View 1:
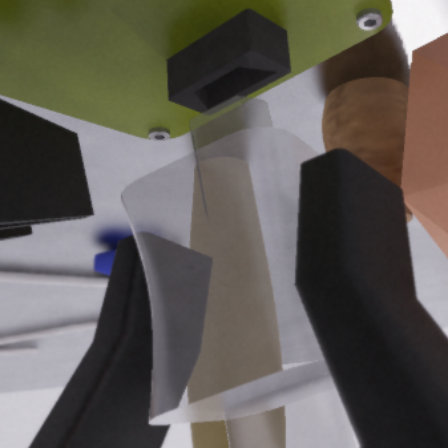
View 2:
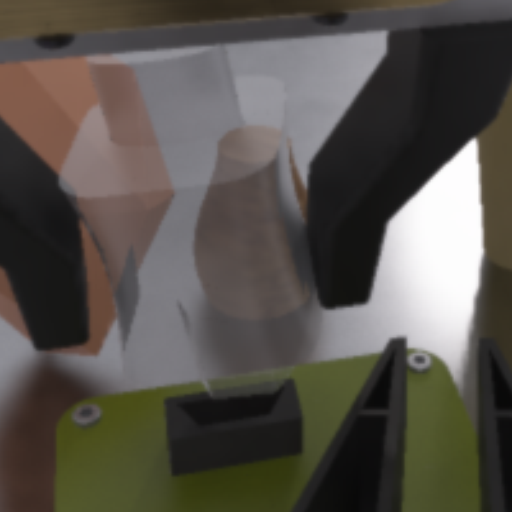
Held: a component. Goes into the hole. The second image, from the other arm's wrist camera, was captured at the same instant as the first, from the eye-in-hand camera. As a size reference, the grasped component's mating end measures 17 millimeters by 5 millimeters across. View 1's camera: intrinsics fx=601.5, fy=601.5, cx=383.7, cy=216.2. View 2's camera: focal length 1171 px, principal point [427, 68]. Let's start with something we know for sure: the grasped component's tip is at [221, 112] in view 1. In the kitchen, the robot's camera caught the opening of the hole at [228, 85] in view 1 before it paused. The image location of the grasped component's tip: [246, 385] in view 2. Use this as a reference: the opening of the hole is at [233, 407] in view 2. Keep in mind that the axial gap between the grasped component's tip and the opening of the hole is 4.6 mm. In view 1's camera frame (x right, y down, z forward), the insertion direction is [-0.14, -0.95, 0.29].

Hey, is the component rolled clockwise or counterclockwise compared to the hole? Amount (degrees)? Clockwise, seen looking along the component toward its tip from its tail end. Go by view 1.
Clockwise, 14°
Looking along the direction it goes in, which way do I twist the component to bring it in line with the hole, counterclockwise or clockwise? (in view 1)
Twist it 14° counterclockwise.
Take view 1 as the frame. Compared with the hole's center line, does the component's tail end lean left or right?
Right
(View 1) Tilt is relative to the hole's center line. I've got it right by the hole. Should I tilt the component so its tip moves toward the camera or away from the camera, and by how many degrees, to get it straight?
Tip toward the camera, 7°
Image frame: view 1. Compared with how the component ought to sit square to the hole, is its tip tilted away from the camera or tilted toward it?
Away from the camera
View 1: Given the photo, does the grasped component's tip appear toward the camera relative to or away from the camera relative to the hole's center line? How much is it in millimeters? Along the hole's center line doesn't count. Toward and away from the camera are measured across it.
Away, 1.9 mm
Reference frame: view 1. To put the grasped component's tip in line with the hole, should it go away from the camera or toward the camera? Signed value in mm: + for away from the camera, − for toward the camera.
-1.9
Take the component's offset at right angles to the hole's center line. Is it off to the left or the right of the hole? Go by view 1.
left
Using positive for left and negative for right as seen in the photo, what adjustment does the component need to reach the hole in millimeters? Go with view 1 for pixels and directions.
-1.7 mm
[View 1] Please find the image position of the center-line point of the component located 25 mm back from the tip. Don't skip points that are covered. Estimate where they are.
[246, 231]
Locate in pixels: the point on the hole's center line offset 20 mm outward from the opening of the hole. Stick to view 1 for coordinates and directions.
[235, 184]
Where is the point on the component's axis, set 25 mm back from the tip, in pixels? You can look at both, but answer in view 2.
[216, 274]
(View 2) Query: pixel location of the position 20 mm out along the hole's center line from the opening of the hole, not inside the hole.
[228, 317]
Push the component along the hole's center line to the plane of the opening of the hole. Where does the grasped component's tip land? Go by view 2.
[247, 405]
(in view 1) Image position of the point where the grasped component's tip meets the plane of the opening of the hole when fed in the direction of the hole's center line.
[220, 91]
